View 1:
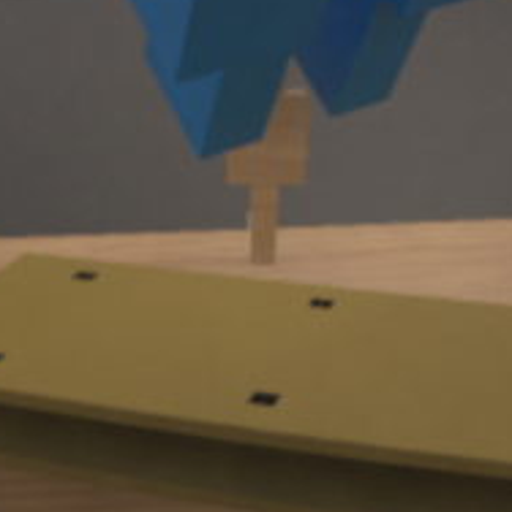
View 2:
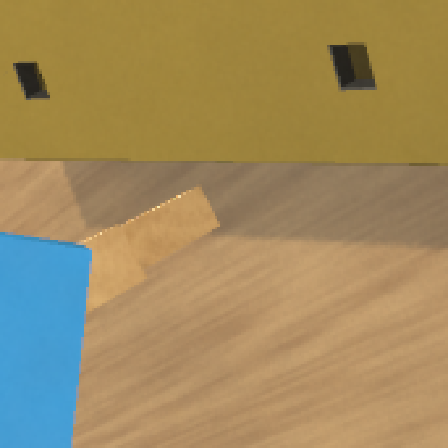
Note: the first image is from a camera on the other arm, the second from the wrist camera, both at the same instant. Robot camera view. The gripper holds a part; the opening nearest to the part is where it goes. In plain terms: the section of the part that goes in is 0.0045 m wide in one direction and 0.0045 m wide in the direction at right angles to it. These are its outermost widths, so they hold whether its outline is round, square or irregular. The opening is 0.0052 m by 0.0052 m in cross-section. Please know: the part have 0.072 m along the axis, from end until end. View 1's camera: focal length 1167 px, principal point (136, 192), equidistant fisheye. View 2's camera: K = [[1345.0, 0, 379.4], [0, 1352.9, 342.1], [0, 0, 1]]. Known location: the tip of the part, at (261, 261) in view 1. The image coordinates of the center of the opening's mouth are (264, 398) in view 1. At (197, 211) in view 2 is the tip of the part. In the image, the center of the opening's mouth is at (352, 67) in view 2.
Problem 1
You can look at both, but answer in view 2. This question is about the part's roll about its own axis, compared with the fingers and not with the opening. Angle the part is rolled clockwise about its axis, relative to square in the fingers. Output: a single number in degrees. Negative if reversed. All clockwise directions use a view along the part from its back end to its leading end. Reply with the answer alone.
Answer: 23
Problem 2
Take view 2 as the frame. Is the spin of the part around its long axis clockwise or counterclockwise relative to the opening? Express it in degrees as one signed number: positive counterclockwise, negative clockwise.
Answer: 18
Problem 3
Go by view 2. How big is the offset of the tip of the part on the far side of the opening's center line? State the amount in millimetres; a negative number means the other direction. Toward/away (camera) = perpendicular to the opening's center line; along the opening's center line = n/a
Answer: 2
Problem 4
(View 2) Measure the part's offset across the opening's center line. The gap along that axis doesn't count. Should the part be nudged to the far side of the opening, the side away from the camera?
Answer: No
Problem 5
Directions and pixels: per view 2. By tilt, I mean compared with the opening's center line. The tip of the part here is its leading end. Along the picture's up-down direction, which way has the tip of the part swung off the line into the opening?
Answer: Downward
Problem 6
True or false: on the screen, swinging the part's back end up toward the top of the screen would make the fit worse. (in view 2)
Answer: True
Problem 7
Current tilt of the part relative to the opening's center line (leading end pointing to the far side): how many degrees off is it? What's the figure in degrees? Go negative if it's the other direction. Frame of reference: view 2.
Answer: 2
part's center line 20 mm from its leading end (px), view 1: (265, 152)
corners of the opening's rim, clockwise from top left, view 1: (254, 391), (280, 394), (273, 406), (247, 402)
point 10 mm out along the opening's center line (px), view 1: (265, 351)
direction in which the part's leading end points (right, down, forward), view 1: [-0.01, 0.97, 0.23]
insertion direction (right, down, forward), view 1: [0.02, 0.96, 0.29]
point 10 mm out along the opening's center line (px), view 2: (300, 99)
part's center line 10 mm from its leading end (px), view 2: (129, 248)
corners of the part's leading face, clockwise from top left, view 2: (174, 197), (200, 185), (220, 225), (194, 236)
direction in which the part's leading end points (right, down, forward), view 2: [0.58, -0.43, 0.69]
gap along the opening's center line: 30 mm
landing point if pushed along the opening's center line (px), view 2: (361, 102)
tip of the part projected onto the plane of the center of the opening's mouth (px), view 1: (258, 408)
